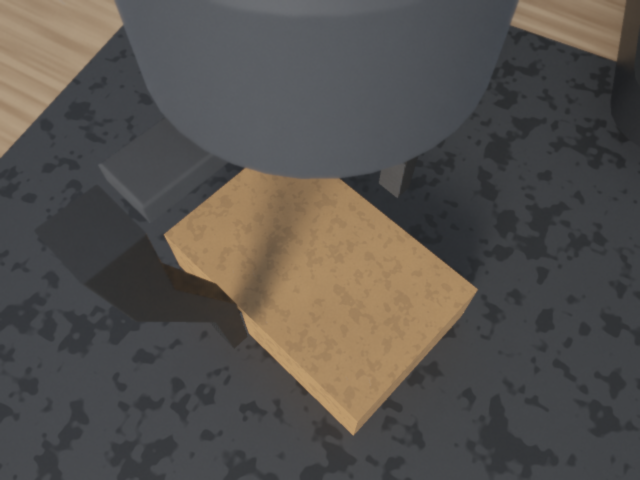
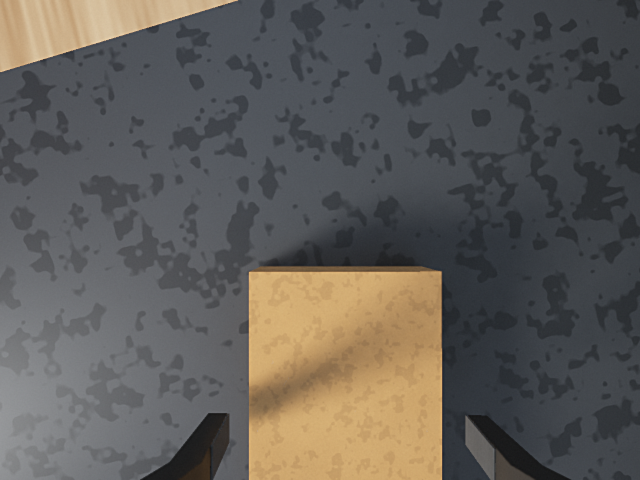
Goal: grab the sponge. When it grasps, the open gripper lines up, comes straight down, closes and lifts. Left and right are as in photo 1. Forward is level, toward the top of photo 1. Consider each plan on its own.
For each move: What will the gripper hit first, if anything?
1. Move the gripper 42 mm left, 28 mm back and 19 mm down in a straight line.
The sponge
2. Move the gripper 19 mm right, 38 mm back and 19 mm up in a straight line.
Nothing
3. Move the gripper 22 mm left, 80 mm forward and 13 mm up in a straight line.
Nothing
